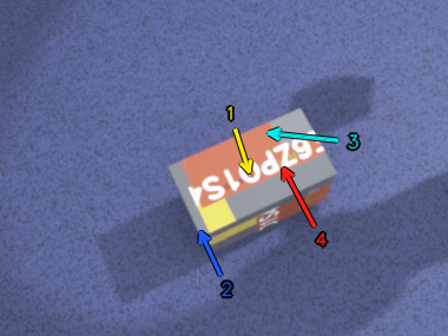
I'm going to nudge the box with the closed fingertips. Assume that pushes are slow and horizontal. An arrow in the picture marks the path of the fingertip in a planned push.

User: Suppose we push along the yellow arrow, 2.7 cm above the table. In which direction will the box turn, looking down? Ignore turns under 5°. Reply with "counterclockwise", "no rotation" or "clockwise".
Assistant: no rotation
